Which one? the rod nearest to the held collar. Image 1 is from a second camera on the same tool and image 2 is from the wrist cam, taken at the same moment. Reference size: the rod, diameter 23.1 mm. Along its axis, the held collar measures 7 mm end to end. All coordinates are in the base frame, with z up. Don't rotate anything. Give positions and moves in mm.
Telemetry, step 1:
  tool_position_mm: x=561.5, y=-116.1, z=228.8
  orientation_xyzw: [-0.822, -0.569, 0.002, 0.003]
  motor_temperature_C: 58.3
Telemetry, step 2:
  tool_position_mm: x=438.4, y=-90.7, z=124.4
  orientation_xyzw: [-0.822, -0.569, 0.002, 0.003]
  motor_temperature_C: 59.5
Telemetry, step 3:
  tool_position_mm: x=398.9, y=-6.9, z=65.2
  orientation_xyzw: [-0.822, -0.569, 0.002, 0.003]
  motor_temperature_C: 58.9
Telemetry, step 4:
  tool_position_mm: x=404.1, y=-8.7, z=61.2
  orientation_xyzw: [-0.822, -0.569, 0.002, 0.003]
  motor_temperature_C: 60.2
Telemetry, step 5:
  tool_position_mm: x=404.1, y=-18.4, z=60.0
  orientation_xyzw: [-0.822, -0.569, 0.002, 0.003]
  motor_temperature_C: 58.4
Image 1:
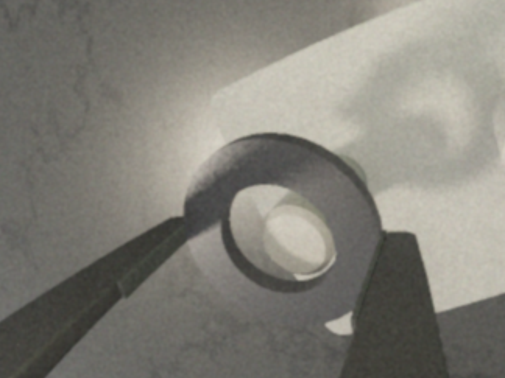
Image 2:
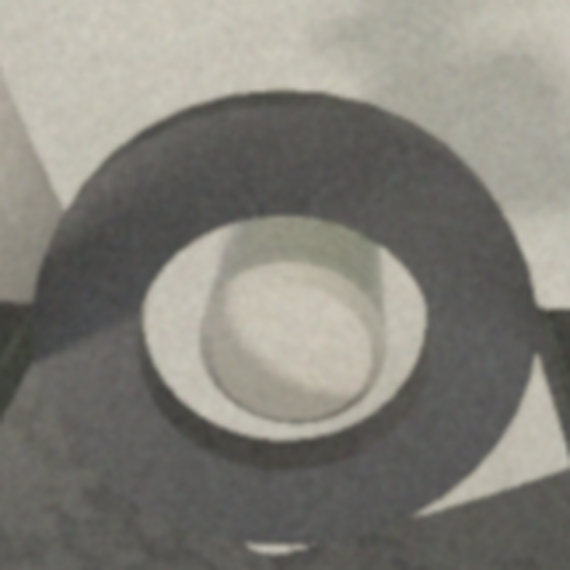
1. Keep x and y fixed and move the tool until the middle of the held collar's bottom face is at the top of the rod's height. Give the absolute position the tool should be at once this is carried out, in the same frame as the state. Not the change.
x=404.1, y=-18.4, z=55.5

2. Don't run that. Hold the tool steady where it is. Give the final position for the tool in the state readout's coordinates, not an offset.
x=404.1, y=-18.4, z=60.0

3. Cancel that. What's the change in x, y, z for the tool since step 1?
x=-157.4, y=97.7, z=-168.8

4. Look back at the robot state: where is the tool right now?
x=404.1, y=-18.4, z=60.0
